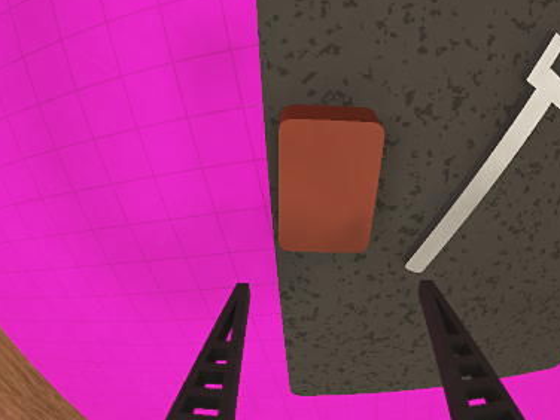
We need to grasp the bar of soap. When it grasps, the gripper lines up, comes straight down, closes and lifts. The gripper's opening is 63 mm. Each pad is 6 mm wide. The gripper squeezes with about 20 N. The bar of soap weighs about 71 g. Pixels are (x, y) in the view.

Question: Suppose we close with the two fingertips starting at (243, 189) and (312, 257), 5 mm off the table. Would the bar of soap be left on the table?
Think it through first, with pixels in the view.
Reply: Way in: clear.
The fingers overlap it by 17 mm from their tips.
They only catch its edge, so the first finger pushes it aside.
Answer: Yes
